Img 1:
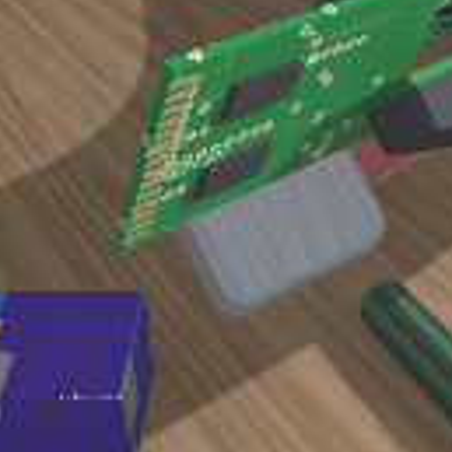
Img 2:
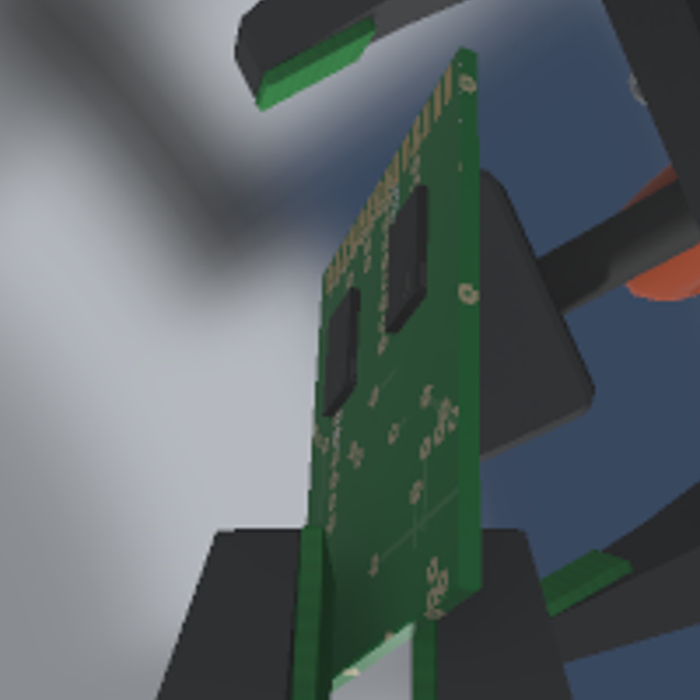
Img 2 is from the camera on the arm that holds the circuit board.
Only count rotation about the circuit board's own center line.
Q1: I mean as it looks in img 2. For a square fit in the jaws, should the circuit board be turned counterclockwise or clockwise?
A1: Counterclockwise
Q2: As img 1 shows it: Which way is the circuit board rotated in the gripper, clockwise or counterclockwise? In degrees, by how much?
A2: Counterclockwise, 26°
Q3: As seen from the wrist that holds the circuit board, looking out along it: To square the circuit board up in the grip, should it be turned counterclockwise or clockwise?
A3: Counterclockwise
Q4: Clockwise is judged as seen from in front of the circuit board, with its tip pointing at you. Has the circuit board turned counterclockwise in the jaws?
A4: Yes
